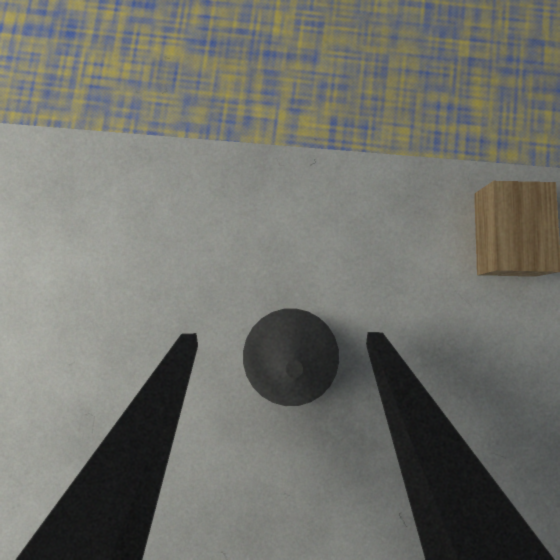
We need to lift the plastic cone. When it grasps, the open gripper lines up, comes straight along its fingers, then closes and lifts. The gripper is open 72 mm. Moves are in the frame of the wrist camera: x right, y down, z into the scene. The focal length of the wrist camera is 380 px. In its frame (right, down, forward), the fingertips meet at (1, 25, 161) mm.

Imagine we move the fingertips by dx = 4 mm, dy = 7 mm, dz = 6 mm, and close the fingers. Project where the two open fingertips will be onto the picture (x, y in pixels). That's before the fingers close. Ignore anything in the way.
(208, 351) and (372, 350)

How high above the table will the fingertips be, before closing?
24 mm

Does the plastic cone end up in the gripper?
Yes.

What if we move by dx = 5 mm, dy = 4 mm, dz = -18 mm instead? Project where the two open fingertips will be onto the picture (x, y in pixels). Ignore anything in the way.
(198, 357) and (389, 356)

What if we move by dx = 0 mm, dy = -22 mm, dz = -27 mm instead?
(180, 289) and (384, 288)

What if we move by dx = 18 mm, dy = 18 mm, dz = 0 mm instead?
(239, 381) and (409, 380)

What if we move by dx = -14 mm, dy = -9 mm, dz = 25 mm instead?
(178, 313) and (325, 312)

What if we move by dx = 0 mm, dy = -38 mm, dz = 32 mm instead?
(210, 255) and (352, 254)
